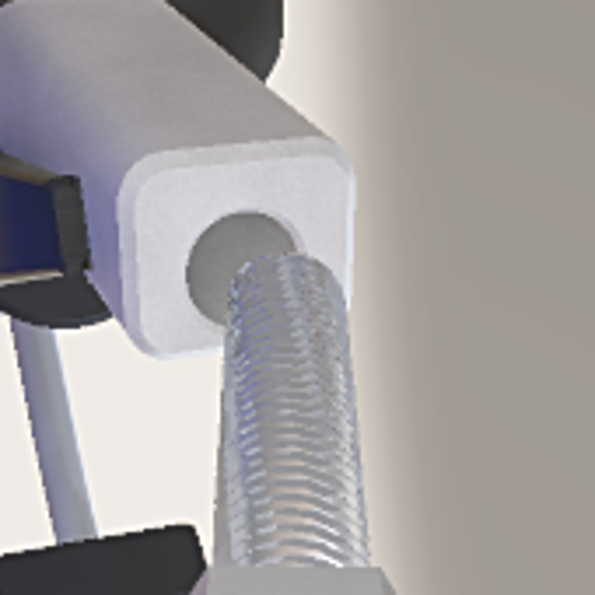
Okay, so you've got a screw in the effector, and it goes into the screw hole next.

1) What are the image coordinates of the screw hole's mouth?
(245, 273)
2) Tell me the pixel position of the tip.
(286, 306)
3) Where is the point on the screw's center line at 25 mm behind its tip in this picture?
(287, 372)
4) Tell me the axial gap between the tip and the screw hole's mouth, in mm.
27
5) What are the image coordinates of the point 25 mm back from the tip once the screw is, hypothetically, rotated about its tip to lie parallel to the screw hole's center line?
(342, 368)
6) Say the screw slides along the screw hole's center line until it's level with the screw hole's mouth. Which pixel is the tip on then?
(233, 247)
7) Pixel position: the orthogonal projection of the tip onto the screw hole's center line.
(298, 333)
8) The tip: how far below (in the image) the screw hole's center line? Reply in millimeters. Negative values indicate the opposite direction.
-5
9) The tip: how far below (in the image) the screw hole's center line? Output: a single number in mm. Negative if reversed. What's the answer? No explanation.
-5
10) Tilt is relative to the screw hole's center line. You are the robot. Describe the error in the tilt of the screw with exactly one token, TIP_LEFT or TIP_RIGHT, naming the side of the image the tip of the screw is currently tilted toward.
TIP_RIGHT
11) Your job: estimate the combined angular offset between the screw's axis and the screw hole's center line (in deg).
20
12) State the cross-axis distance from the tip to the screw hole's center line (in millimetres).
5
